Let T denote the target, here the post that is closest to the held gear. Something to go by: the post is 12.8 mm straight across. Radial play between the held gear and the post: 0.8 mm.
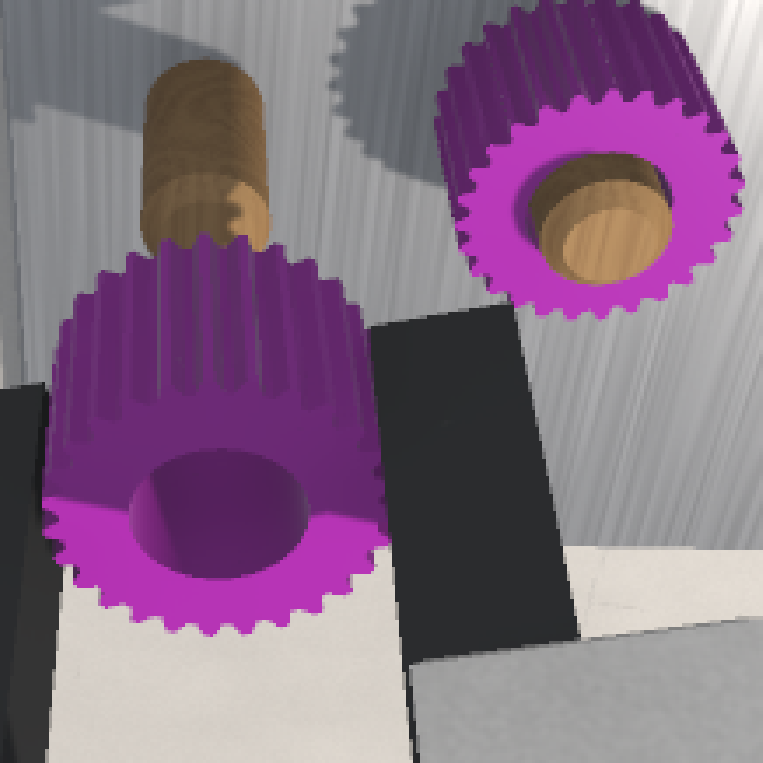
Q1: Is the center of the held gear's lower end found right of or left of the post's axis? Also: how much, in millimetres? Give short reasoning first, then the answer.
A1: Leading end at (213, 364), post at (205, 238)
Gap along the axis ≈ 17.3 mm
Pushed straight on, it lands at (211, 246)
Its miss has a component of 5.6 px right
Scale that way ≈ 10.26 px/mm
Offset = 5.6 / 10.26 = 0.5 mm
Answer: right, 0.5 mm
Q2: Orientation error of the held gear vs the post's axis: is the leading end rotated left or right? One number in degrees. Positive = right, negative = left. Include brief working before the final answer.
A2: Leading end at (213, 364)
10 mm back along its center line: (216, 438)
If it were straight, that would be at (214, 442)
The difference has a component of 1.7 px right
At about 11.8 px/mm, that's 1.7 / 11.8 = 0.1 mm
Its back end leans asin(0.1 / 10) = 1° that way, so its leading end points left
Answer: -1
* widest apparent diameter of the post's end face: 91 px
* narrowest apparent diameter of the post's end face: 73 px
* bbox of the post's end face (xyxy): [160, 201, 251, 274]
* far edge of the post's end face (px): (206, 274)
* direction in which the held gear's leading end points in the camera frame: [0.00, -0.61, 0.79]
